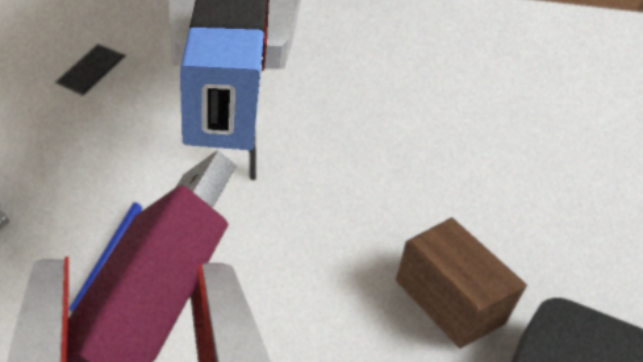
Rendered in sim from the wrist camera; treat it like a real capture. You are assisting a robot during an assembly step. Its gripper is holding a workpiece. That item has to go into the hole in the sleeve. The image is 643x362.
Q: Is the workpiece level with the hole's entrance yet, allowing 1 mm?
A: No
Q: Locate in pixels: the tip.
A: x=209, y=169
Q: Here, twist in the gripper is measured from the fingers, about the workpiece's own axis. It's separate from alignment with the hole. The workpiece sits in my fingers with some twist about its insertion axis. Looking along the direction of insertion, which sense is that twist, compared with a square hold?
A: Clockwise
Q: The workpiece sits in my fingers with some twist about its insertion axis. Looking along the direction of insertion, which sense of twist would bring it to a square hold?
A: Counterclockwise
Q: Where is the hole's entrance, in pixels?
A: x=218, y=110
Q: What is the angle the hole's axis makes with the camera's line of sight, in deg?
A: 43
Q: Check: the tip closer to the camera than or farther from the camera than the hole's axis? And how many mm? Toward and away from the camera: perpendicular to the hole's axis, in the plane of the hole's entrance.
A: 8.2 mm closer
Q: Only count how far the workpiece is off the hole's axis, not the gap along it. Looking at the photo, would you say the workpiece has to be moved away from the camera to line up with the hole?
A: Yes
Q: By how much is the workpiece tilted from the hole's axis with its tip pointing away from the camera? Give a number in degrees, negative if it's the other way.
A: -2
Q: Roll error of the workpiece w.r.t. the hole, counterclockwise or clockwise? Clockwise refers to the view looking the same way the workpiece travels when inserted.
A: Clockwise
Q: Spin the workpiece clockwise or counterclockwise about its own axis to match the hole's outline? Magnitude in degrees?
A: 35° counterclockwise
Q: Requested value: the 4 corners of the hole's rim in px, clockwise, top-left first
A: x=207, y=87, x=230, y=89, x=228, y=131, x=206, y=129
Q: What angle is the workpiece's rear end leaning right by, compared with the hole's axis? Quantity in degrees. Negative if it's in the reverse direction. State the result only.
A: -17
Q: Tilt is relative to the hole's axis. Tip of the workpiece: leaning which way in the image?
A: Right
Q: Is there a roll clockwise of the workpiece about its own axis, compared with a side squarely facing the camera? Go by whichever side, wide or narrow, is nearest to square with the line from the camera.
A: Yes
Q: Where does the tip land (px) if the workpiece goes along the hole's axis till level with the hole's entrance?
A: x=222, y=81
